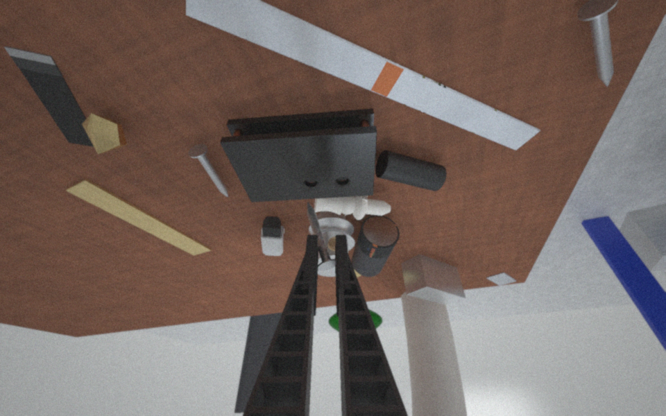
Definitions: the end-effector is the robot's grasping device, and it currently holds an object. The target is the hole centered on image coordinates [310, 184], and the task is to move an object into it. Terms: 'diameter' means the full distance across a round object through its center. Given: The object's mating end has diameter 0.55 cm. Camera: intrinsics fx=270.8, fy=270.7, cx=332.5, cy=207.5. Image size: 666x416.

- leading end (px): [307, 202]
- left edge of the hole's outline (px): [304, 184]
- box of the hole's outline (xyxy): [304, 180, 317, 188]
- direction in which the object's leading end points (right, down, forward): [-0.30, -0.79, 0.54]
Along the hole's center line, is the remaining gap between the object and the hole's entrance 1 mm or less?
no
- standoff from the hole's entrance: 5.5 mm
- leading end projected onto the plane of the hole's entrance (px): [308, 195]
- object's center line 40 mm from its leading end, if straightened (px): [304, 256]
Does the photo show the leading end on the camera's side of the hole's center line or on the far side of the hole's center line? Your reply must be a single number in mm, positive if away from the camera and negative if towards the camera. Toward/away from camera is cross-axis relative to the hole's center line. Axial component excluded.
11.9
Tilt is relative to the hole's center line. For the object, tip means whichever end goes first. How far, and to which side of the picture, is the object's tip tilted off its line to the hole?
17.0° to the left
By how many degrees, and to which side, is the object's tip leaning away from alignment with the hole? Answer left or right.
17.0 degrees, left
